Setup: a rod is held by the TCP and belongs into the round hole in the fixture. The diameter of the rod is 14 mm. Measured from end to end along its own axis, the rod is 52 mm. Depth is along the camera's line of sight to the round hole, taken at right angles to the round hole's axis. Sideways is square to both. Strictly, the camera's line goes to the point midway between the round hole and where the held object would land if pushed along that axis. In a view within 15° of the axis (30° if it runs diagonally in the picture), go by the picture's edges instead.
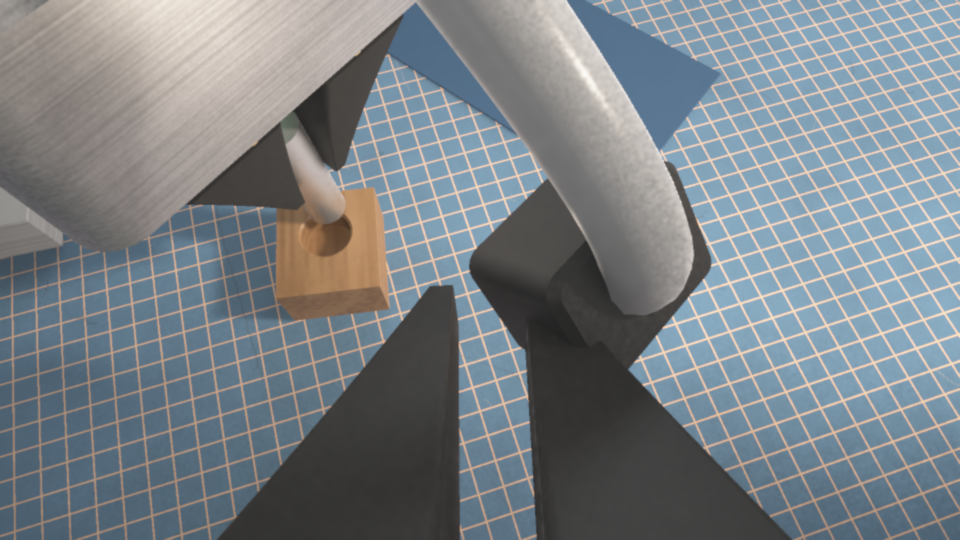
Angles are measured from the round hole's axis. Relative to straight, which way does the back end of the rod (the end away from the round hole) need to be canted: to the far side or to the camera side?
Far side

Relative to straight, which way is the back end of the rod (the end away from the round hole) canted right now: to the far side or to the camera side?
Camera side

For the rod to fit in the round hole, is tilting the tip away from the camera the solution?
No

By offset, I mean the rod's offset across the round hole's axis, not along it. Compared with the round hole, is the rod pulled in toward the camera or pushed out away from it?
Pushed out

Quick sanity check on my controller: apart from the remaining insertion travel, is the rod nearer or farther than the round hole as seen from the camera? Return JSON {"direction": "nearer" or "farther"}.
{"direction": "farther"}

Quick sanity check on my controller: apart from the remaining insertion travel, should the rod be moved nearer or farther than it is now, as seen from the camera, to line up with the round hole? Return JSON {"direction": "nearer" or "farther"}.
{"direction": "nearer"}

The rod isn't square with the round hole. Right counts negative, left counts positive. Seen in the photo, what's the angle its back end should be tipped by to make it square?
-4°

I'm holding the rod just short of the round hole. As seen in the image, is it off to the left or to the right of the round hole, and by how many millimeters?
To the right, 4.6 mm

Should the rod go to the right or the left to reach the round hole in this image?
The left

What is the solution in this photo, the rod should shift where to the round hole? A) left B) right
A
